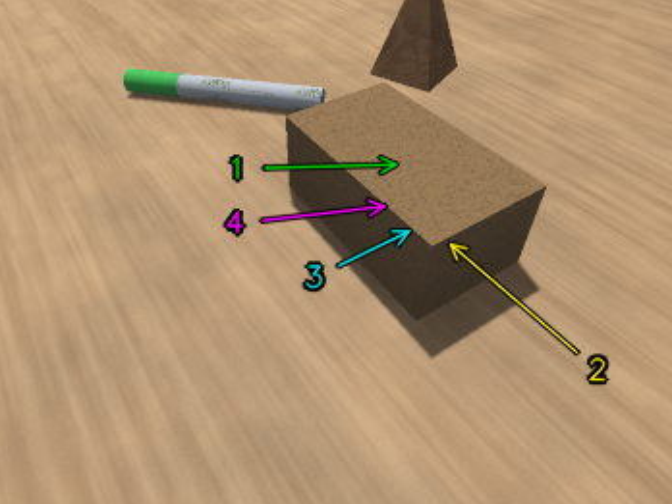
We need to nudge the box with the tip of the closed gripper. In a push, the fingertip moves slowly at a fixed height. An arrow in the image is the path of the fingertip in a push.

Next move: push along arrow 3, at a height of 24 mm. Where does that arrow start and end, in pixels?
From [338, 265] to [408, 231]

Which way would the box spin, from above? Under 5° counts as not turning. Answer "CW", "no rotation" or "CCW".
CCW
